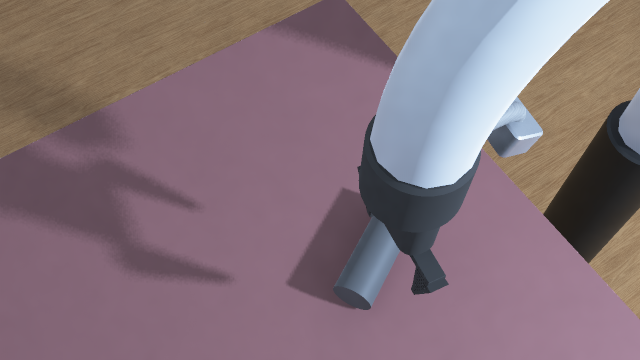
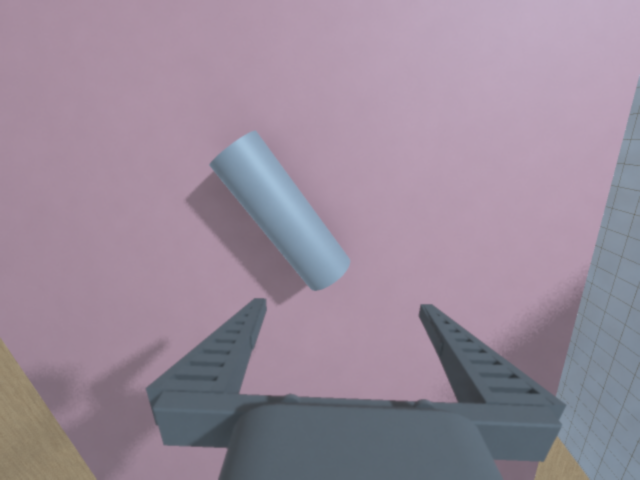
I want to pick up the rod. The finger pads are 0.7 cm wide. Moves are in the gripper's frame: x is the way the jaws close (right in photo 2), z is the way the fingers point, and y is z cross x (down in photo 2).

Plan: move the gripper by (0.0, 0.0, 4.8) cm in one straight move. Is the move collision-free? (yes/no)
yes

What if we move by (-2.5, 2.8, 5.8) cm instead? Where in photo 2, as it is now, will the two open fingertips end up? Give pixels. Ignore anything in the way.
(249, 288) and (350, 291)

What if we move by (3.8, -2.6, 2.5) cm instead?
(346, 237) and (486, 241)

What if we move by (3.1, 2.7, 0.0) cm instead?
(329, 351) and (472, 357)

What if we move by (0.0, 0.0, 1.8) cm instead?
(273, 284) and (408, 288)
